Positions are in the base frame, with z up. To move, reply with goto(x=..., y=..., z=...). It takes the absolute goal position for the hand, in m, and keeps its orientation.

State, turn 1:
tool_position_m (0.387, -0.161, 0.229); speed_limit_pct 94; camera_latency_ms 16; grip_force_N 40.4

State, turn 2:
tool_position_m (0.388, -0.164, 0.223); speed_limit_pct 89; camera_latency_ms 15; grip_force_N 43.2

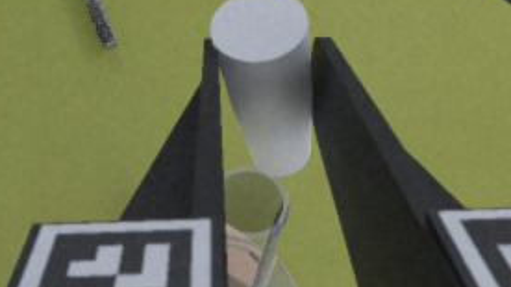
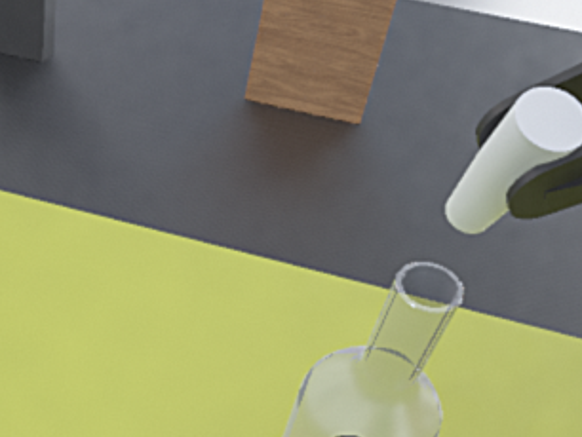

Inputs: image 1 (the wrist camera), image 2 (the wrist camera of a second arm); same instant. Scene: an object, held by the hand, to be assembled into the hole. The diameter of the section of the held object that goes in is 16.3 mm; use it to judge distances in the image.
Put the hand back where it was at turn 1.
goto(x=0.387, y=-0.161, z=0.229)
